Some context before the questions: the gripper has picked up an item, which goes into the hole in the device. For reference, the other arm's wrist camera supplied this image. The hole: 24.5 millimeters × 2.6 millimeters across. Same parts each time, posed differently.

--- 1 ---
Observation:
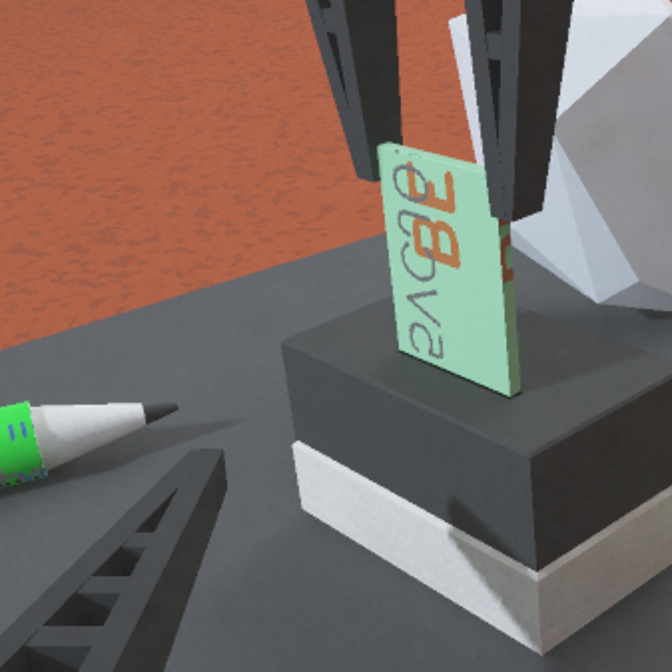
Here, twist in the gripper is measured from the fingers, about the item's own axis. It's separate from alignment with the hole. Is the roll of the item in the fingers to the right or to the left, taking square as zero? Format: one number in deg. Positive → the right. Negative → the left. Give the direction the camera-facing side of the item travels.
0
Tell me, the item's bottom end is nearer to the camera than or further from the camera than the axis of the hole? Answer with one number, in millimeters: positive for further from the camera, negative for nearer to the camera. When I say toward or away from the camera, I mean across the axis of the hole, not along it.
0.0
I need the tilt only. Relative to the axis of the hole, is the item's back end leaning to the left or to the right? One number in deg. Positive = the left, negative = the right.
0
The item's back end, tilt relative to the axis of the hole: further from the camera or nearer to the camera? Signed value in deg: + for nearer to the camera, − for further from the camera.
0
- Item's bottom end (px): (457, 370)
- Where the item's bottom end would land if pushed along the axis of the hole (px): (457, 371)

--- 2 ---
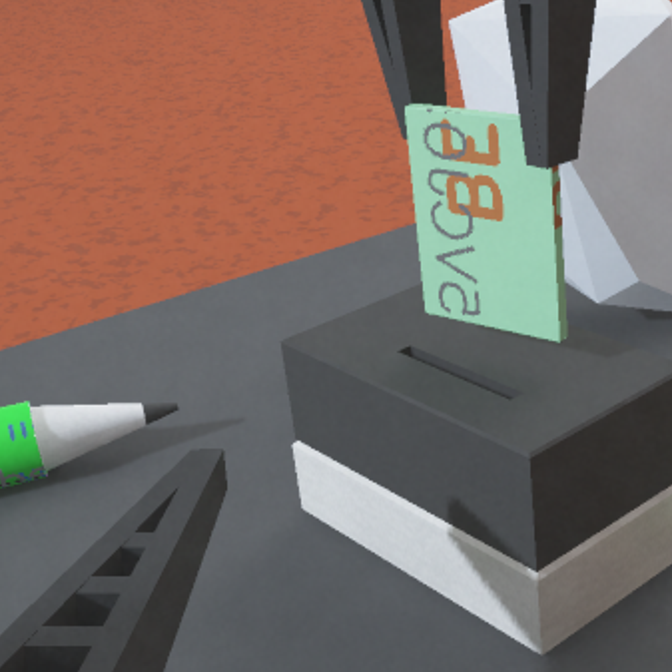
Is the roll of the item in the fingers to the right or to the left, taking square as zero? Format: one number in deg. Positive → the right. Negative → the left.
15
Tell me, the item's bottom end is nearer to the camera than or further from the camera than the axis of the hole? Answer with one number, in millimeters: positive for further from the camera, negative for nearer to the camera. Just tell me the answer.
4.9
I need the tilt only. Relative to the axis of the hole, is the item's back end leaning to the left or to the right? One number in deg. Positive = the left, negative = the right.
0
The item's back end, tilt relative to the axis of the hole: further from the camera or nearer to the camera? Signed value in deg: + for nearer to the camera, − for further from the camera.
0
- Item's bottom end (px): (494, 325)
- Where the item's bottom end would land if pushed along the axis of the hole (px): (496, 353)

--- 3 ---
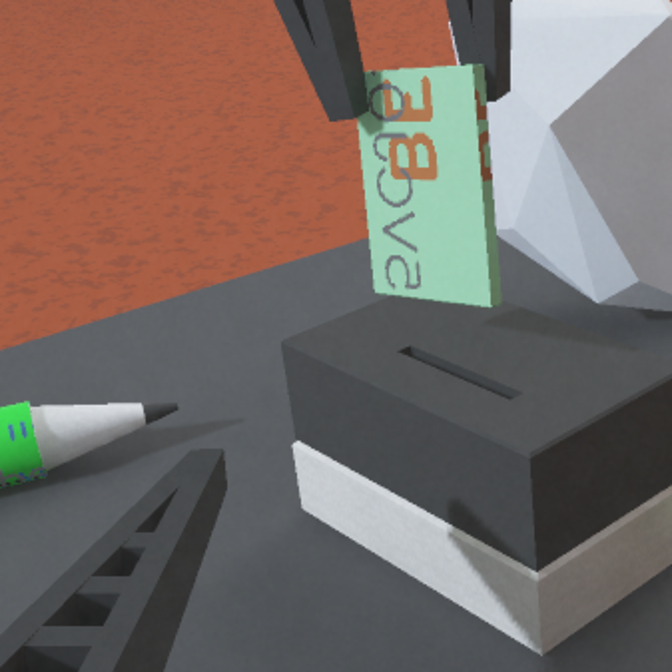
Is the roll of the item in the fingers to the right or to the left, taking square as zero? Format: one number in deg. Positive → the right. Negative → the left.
-22
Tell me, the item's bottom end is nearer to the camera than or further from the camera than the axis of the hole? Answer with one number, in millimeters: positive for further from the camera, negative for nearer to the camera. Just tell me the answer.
0.5
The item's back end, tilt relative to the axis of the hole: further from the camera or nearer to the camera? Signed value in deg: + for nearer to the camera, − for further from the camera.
-12
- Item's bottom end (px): (435, 299)
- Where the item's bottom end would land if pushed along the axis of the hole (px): (442, 371)

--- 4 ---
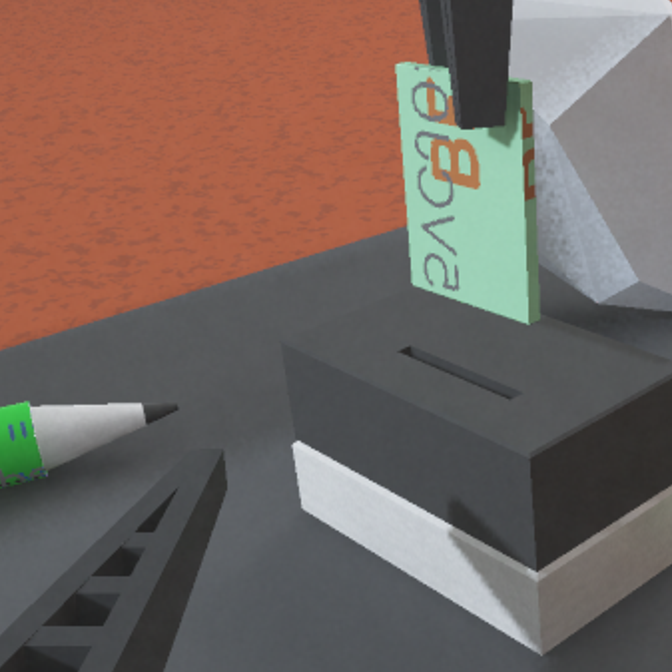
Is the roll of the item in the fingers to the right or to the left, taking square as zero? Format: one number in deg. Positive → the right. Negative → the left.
31
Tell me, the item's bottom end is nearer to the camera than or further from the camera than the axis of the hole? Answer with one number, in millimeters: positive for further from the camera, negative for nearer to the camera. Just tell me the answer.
-2.7
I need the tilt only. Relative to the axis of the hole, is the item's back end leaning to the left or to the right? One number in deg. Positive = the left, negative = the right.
-1
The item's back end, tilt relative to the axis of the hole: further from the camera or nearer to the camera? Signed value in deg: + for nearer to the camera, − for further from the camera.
-3
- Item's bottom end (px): (473, 302)
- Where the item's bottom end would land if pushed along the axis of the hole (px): (479, 378)

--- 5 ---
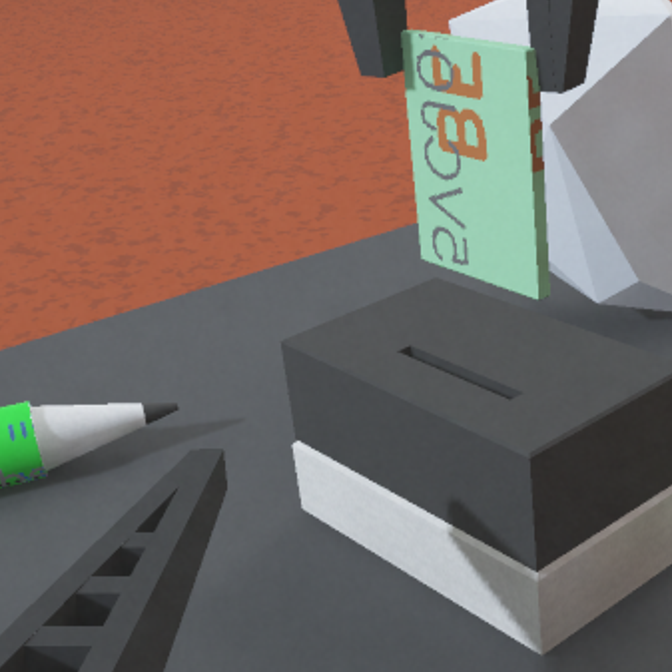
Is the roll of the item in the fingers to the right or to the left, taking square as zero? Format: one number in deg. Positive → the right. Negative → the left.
-15
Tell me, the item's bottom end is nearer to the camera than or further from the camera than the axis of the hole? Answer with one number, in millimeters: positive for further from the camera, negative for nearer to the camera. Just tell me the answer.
-5.4
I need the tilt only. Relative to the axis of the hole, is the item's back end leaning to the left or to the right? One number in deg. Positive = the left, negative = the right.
0
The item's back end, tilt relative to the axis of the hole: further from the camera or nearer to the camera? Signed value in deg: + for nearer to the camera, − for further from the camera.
-1
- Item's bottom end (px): (483, 277)
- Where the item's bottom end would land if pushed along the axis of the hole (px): (491, 385)

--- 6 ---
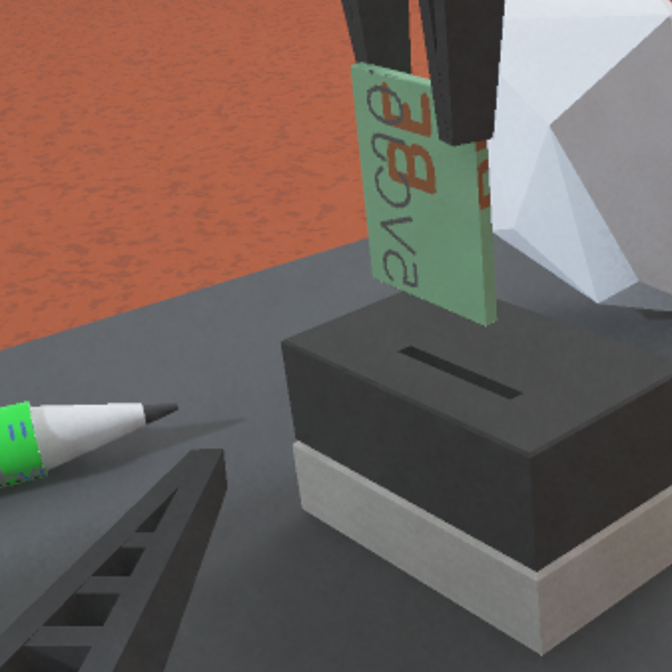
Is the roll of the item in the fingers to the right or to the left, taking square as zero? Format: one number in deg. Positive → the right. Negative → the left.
18
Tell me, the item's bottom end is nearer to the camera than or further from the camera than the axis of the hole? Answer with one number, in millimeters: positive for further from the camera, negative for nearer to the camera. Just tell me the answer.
0.8
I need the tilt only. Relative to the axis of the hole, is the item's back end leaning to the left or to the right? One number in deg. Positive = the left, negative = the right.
-1
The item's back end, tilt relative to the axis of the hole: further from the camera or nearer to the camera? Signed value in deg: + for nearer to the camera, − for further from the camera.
3
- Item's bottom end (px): (432, 299)
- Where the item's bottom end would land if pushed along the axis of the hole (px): (439, 370)

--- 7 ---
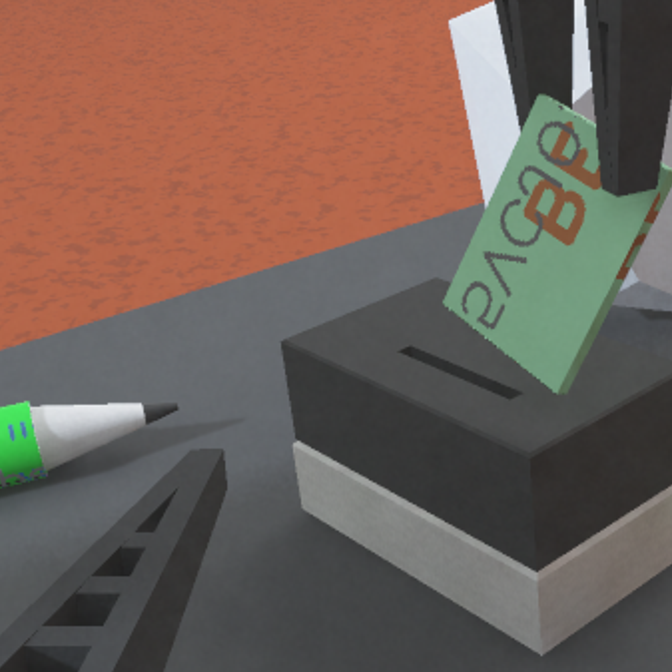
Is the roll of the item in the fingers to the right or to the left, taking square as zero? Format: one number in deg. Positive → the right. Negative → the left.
20
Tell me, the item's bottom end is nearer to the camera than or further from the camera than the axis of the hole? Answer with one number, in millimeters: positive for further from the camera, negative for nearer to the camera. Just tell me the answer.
-10.7
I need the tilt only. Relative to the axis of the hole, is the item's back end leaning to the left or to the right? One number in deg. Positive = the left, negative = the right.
-29
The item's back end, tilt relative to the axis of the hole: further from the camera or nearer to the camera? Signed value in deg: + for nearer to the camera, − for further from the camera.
-5
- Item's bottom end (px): (501, 347)
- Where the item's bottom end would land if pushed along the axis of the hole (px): (505, 402)
